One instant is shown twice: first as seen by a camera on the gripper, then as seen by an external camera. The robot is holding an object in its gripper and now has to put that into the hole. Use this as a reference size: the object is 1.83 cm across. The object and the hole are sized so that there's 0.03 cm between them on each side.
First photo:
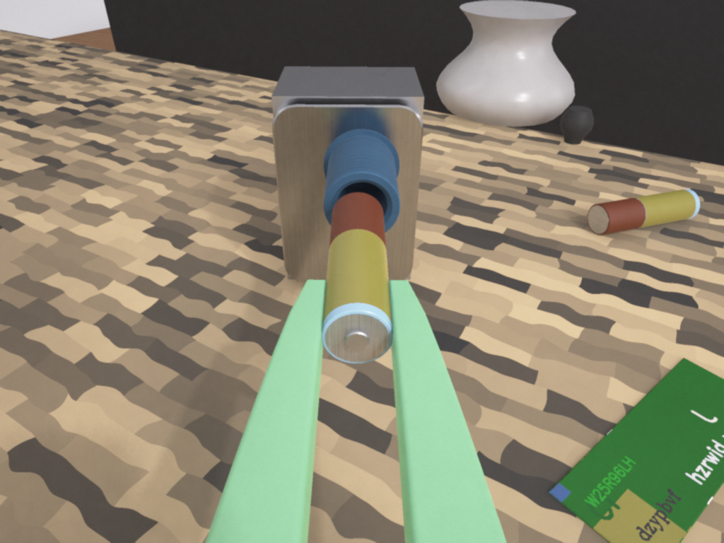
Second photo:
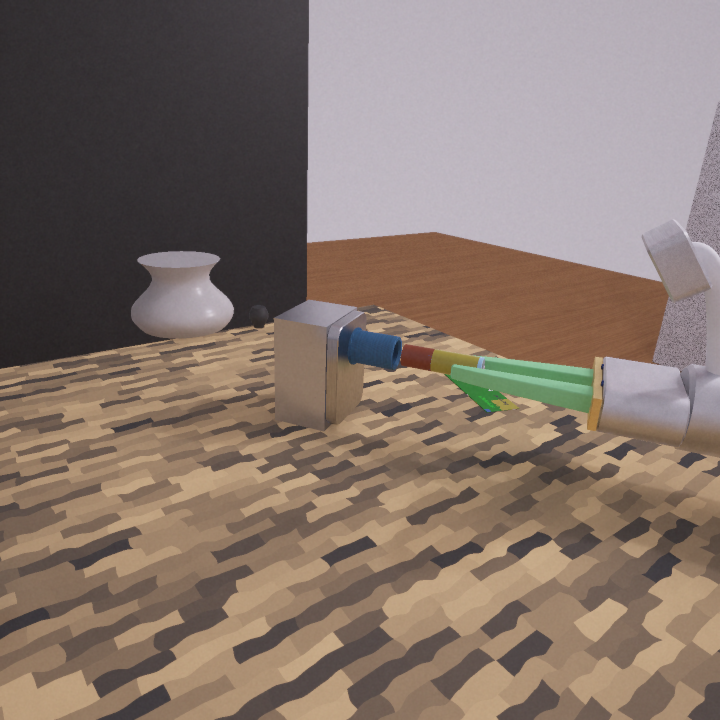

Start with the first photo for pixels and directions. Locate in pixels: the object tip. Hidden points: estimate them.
(357, 215)
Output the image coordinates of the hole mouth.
(361, 207)
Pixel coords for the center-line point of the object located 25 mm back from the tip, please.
(357, 253)
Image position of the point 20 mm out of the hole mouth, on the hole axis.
(362, 236)
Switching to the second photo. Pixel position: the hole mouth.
(396, 353)
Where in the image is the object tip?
(403, 354)
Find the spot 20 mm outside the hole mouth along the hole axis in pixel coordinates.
(420, 357)
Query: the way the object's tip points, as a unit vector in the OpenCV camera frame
[-0.93, -0.18, 0.33]
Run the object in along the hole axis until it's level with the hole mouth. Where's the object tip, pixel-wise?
(396, 353)
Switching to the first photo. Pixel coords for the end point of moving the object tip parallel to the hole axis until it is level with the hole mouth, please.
(357, 206)
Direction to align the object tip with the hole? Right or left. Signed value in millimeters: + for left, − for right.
-1.5
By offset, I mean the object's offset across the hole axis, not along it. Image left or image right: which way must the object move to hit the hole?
Image right
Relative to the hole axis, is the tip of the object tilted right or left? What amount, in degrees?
0.0°
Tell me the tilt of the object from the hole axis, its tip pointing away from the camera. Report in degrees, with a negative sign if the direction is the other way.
0.0
